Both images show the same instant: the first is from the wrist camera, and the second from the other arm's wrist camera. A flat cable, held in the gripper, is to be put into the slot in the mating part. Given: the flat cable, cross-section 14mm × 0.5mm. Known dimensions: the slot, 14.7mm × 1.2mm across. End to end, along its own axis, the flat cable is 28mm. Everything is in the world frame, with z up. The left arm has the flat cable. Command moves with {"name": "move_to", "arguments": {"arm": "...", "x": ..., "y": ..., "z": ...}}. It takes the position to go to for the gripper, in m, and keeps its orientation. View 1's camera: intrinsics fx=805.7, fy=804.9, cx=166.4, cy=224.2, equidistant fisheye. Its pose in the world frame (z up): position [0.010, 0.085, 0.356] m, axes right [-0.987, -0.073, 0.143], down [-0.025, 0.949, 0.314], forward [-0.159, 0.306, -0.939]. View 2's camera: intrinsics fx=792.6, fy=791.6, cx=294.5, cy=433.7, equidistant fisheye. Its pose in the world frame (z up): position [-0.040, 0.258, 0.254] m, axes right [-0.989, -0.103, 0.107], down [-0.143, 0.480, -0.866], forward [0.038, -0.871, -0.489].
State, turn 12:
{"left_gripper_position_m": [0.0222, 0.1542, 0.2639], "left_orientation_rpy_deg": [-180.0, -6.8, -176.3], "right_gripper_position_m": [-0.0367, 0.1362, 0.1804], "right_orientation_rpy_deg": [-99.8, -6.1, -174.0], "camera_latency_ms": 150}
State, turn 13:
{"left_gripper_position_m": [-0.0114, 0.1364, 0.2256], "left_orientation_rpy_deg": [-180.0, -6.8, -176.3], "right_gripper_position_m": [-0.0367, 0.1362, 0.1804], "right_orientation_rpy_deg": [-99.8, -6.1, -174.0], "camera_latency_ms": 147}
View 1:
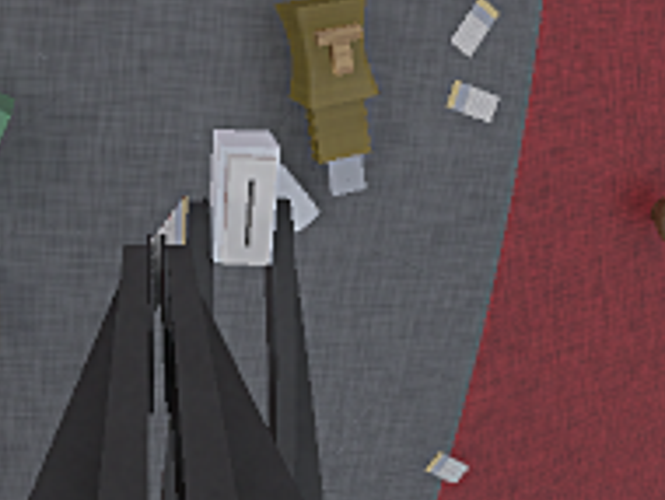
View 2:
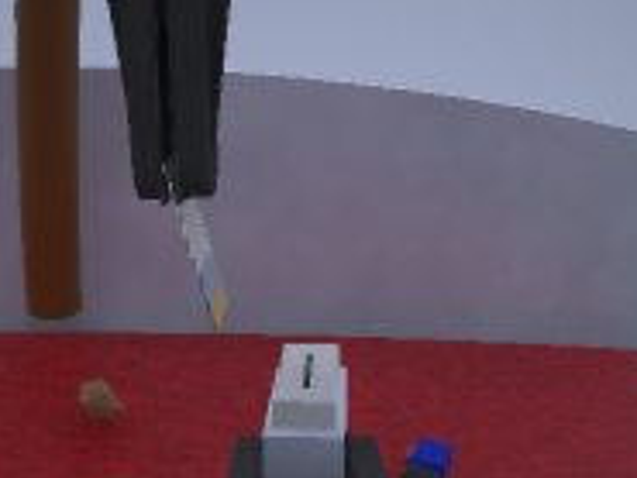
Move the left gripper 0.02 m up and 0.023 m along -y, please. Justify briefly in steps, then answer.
Now at [-0.0114, 0.1364, 0.2256]
Move by [0.0000, -0.0230, 0.0200]
x: -0.0114 + 0.0000 = -0.0114
y: 0.1364 - 0.0230 = 0.1134
z: 0.2256 + 0.0200 = 0.2456
Final answer: {"name": "move_to", "arguments": {"arm": "left", "x": -0.0114, "y": 0.1134, "z": 0.2456}}
